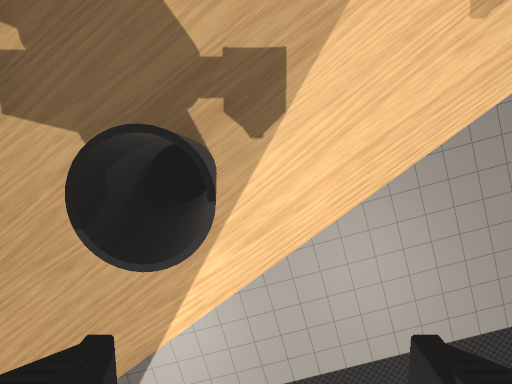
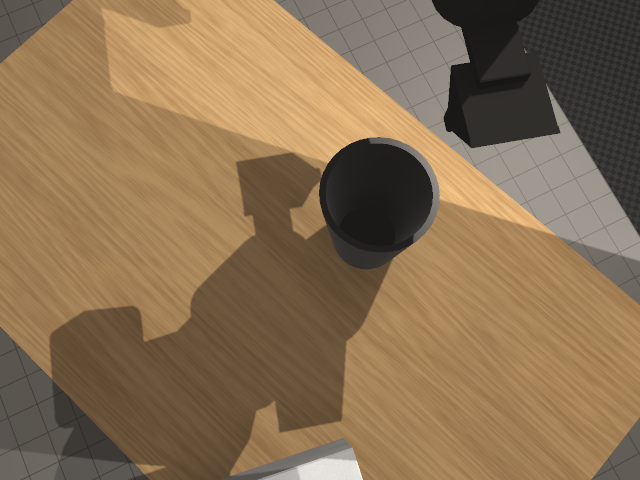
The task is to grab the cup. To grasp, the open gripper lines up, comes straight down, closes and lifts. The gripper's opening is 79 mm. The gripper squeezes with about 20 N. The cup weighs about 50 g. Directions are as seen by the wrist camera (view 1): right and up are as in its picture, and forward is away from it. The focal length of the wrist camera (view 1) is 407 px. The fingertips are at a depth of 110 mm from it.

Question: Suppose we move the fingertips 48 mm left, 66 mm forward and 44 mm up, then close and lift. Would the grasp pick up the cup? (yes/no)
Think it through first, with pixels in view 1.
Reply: Open fingertips: (57, 197) and (239, 197)
Their height above the table: 83 mm
Way in: clear.
The fingers overlap it by 8 mm from their tips.
Width at the pads: 61 mm
Once gripped, the pads press on it head-on.
Weight: about 50 g
Center of mass: (166, 183), 1 mm horizontally from the middle of where it's gripped
The pads can hold that.
Answer: yes

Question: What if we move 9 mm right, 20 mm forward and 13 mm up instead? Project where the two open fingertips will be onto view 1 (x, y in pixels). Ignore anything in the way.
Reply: (164, 296) and (411, 295)
